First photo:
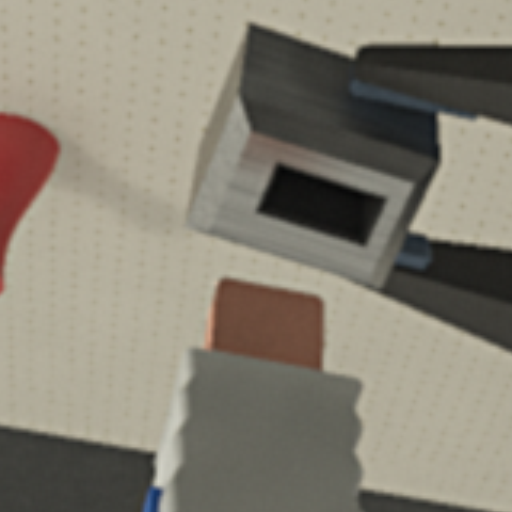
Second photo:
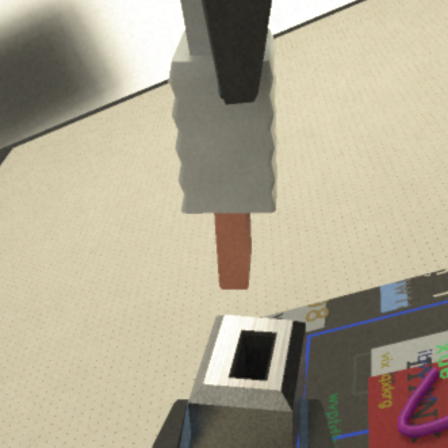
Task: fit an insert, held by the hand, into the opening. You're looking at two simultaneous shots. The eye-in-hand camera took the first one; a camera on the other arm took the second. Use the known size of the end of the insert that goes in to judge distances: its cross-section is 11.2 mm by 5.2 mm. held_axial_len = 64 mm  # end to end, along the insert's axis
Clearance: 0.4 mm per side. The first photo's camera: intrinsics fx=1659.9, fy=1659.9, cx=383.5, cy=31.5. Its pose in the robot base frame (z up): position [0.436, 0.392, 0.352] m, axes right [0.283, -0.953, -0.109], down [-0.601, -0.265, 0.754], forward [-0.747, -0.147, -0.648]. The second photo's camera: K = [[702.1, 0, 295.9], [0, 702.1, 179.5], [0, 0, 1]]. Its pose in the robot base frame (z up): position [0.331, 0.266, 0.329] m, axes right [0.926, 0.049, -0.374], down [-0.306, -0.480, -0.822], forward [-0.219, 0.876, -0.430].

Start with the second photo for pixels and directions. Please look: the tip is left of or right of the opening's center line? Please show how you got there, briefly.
Tip at (236, 273), opening at (253, 354)
Gap along the axis ≈ 15.3 mm
Pushed straight in, it lands at (239, 337)
Its miss has a component of 13.2 px left
Scale that way ≈ 5.25 px/mm
Offset = 13.2 / 5.25 = 2.5 mm
Answer: Left

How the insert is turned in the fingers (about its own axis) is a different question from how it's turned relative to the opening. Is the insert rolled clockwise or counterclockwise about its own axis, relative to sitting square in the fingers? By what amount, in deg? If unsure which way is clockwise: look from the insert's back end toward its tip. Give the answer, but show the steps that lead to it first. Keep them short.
Across its tip, its midline runs from (224, 273) to (248, 273)
Square in the fingers, that would run from (224, 274) to (248, 271)
So it's rolled about 14° clockwise
Answer: Clockwise, 14°

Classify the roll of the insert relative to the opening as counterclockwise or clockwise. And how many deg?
Counterclockwise, 7°

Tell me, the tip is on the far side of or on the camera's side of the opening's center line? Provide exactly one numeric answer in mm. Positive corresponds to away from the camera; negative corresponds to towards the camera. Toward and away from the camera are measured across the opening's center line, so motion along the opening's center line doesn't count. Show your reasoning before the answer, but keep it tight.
The second photo: tip at (236, 273), opening at (253, 354)
The first photo: tip at (266, 302), opening at (321, 205)
Let g be the gap along the axis, d the offset away from the second photo's camera, and s the offset to the right in the second photo
s ≈ -2.5 mm
In the second photo it looks 14.6 mm out along the axis: 0.74 g + 0.68 d + 0.01 s = 14.6
In the first photo it looks -5.2 mm across the axis (right is positive): -0.99 d + 0.11 s = -5.2
Solving: g = 15.2 mm, d = 5.0 mm
Answer: 5.0
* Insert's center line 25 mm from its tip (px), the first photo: (254, 475)
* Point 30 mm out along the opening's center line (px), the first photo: (312, 384)
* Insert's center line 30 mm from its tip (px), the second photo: (228, 124)
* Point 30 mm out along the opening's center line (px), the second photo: (248, 218)
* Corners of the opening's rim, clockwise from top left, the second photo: (243, 331), (273, 334), (264, 378), (232, 375)
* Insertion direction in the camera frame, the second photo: [0.00, 0.88, 0.48]
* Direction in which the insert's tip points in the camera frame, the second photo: [0.00, 0.87, 0.49]
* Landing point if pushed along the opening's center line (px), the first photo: (274, 217)

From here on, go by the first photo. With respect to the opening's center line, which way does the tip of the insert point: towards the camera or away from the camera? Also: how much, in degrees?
0°
